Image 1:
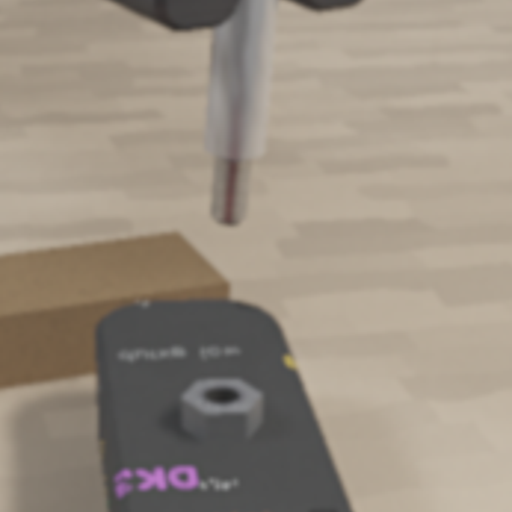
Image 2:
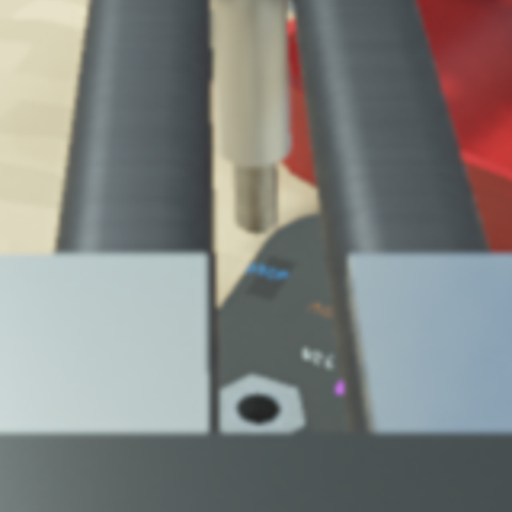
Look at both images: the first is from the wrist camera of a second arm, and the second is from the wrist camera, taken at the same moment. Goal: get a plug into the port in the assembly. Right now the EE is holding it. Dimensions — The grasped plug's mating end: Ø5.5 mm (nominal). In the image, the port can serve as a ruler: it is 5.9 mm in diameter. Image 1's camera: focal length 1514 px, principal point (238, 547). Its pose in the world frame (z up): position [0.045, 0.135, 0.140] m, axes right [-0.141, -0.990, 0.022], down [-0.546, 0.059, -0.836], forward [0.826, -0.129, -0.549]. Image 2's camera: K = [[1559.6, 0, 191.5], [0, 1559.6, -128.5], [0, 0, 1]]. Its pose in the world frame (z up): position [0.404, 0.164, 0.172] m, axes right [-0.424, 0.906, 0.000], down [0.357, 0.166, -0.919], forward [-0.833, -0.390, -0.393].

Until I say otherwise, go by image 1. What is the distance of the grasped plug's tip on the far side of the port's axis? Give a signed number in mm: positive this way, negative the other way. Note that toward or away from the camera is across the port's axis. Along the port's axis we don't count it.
0.6
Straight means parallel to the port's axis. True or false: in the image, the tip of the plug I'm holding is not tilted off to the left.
False
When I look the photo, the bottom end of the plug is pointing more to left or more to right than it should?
left
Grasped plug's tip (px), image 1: (228, 221)
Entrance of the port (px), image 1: (221, 395)
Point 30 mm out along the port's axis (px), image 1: (225, 215)
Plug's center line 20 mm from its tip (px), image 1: (239, 87)
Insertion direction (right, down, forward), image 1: [-0.02, 0.84, 0.55]
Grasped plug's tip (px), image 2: (256, 225)
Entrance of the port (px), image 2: (258, 409)
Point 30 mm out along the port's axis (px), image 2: (262, 216)
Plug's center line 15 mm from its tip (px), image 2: (253, 117)
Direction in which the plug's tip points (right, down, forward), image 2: [0.04, 0.94, 0.35]
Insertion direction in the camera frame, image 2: [0.00, 0.92, 0.39]
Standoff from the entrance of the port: 28.9 mm
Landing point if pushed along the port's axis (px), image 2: (252, 410)
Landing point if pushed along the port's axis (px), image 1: (224, 394)
